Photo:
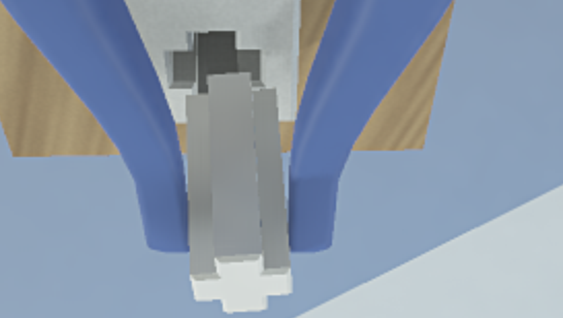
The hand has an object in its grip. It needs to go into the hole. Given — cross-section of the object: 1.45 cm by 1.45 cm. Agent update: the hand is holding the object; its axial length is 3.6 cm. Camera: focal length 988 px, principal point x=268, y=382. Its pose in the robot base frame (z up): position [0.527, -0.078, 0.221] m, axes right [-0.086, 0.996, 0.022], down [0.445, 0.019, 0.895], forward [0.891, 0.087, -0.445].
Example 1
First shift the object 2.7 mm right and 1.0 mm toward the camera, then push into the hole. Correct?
Not yet. That move goes the wrong way. Turn the object 3° clockwise, as seen from its rear end. Move the object 2.7 mm left and 1.0 mm toward the camera. Then slide it straight in.
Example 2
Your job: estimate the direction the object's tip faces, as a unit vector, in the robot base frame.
[0.02, -0.03, -1.00]
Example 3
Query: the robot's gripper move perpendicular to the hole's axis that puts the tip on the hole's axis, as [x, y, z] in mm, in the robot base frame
[-0.9, -2.7, 0.0]
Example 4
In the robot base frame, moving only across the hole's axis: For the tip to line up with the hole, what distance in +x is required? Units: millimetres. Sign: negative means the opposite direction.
-0.9
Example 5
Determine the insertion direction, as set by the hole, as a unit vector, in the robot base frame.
[0.00, 0.00, -1.00]
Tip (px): x=232, y=103
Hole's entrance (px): x=215, y=69
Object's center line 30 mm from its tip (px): x=240, y=255
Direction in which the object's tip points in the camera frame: [-0.06, -0.88, 0.46]
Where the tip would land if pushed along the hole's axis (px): x=232, y=74
